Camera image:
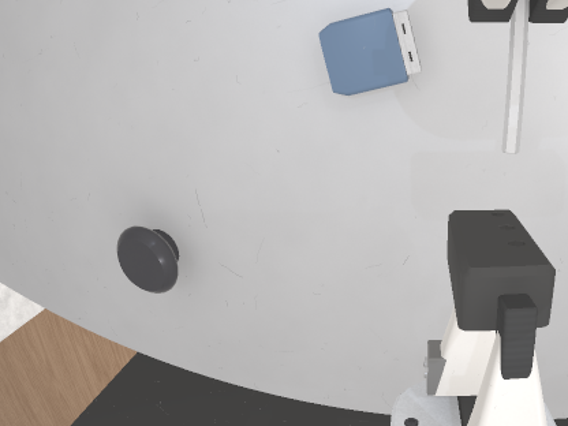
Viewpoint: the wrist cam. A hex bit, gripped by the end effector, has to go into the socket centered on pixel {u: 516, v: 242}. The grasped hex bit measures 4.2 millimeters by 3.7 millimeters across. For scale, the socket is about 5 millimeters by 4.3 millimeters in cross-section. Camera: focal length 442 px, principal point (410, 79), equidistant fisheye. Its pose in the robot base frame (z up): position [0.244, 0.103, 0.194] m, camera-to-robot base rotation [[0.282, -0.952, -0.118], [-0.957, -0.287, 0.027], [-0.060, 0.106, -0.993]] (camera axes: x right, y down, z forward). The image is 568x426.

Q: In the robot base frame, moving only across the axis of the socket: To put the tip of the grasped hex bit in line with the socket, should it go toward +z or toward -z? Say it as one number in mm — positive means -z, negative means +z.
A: 5.5
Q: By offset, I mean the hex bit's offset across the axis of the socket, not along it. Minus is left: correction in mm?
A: 2.8 mm
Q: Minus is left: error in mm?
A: -2.8 mm
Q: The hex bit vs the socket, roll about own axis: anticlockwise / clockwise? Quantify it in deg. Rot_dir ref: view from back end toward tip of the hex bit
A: Can't tell exactly from this view: probably between 9° clockwise and 27° anticlockwise. I'd look again from closer, or from another side.
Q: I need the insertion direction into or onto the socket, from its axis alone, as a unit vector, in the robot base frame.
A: [-0.95, -0.27, 0.12]
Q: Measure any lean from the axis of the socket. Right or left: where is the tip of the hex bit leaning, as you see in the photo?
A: left
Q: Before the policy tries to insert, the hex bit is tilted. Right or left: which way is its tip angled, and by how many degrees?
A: Left, 3 degrees
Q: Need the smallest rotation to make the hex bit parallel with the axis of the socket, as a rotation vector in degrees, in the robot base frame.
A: [0, 3, 3]
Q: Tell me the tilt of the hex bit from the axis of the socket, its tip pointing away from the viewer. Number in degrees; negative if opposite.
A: 2
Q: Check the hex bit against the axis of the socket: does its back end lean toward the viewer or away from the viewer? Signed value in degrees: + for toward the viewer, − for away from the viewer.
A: 2
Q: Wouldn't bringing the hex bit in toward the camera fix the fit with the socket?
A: No
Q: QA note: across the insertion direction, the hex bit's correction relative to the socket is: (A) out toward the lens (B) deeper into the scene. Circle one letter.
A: B
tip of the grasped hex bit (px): (510, 152)
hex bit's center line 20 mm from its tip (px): (517, 67)
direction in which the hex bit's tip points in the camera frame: [-0.06, 1.00, 0.04]
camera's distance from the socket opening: 11.8 cm
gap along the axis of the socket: 24.9 mm
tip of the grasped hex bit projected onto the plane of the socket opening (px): (505, 250)
